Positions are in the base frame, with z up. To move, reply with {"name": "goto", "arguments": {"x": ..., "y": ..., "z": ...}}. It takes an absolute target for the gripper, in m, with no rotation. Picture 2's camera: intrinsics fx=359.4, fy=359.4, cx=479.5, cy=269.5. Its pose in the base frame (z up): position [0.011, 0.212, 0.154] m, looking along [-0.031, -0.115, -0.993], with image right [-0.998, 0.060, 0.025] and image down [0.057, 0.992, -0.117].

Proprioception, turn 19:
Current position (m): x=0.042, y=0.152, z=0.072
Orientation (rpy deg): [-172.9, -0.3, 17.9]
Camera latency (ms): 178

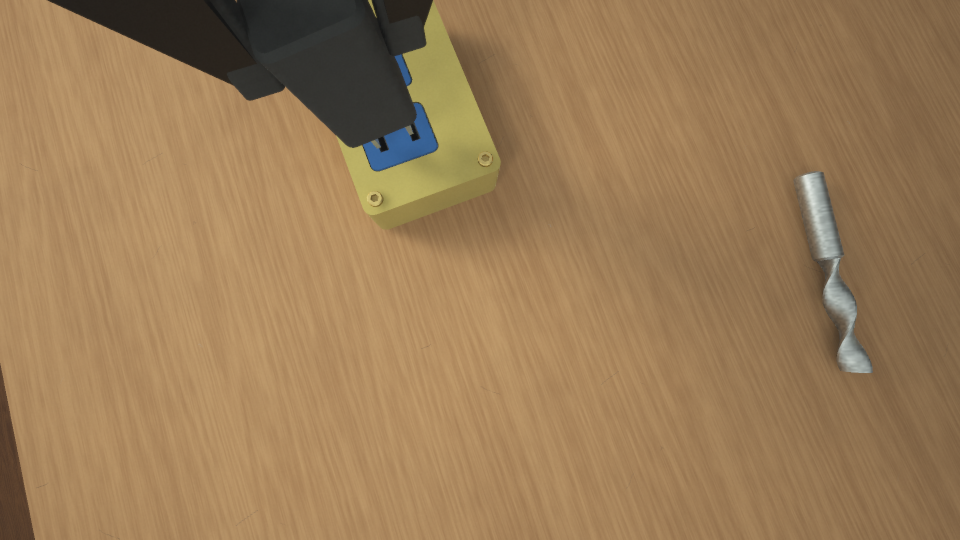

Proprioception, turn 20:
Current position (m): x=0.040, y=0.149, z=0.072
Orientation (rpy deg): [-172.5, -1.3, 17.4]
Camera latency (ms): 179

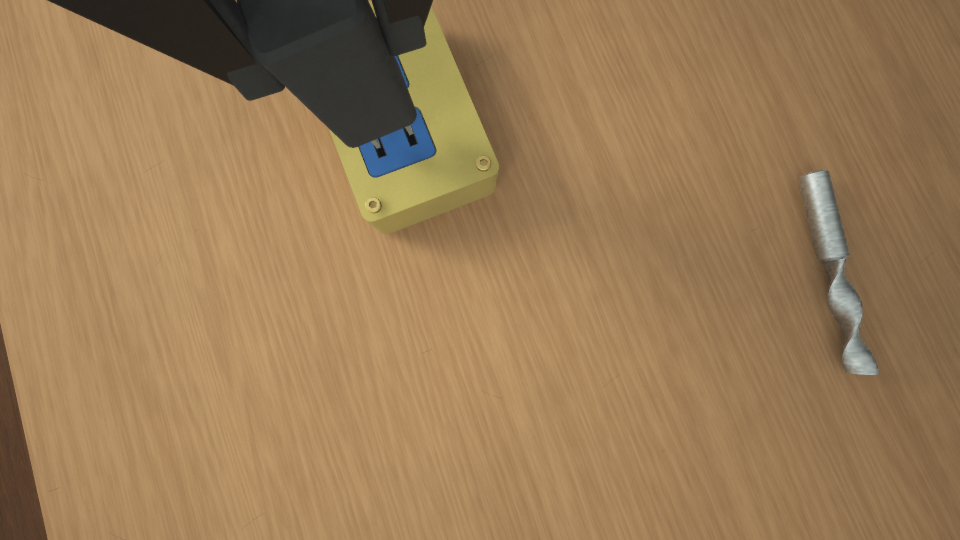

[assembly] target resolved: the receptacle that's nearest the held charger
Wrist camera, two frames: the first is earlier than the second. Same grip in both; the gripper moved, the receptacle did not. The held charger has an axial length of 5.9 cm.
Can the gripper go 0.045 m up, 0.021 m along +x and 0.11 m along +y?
{"name": "goto", "arguments": {"x": 0.061, "y": 0.259, "z": 0.117}}

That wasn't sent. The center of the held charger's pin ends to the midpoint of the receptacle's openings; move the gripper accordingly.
{"name": "goto", "arguments": {"x": 0.041, "y": 0.148, "z": 0.064}}

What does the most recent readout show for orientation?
[-172.5, -1.3, 17.4]
